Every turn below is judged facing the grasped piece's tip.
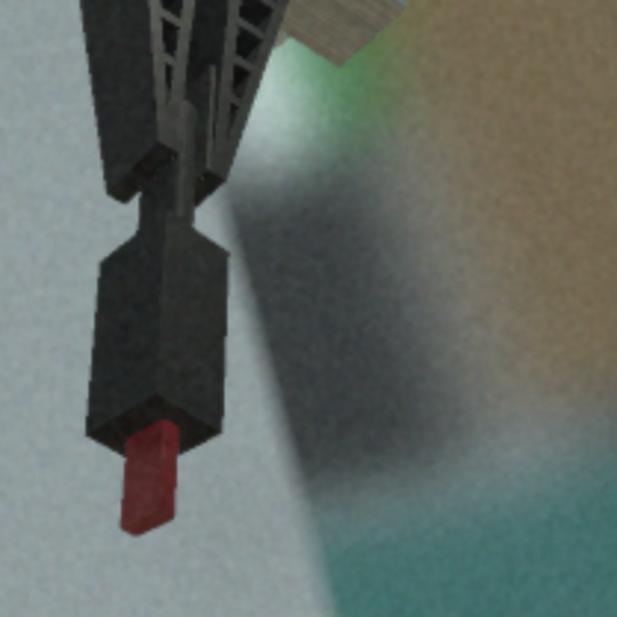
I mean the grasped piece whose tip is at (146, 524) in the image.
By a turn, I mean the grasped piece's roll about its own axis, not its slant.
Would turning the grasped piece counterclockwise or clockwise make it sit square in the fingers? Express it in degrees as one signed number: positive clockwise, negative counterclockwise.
-5
